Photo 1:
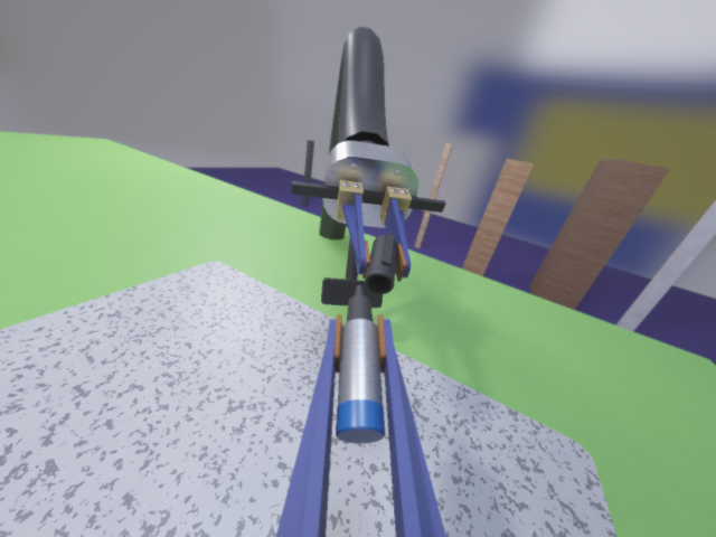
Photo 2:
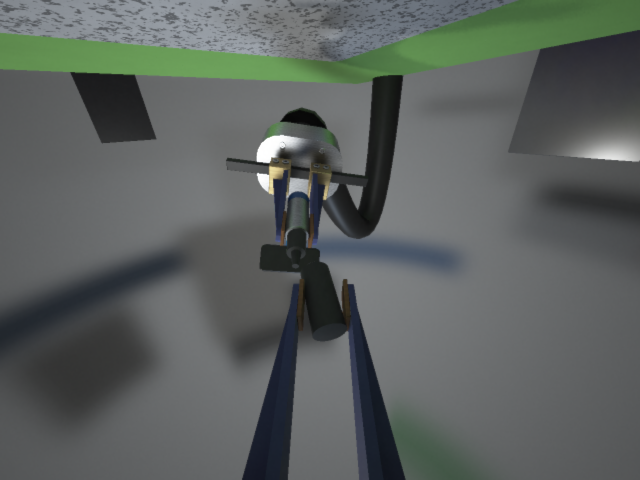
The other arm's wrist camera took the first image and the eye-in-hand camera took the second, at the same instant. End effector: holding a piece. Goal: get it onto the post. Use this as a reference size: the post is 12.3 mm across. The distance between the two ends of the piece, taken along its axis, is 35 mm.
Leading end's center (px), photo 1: (379, 284)
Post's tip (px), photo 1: (359, 287)
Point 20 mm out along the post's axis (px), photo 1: (359, 262)
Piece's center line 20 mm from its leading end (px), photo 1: (382, 260)
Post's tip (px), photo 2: (295, 266)
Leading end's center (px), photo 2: (314, 271)
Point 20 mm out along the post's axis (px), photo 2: (294, 297)
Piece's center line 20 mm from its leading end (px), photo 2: (322, 302)
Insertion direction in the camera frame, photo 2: [-0.04, -0.68, 0.73]
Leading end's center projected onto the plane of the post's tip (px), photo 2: (314, 265)
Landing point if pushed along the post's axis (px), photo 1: (379, 289)

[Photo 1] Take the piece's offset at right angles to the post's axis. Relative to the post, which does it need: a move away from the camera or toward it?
toward

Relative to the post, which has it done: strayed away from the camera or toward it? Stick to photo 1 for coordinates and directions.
away

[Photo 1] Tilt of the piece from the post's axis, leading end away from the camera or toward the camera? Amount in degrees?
Toward, 1.8°
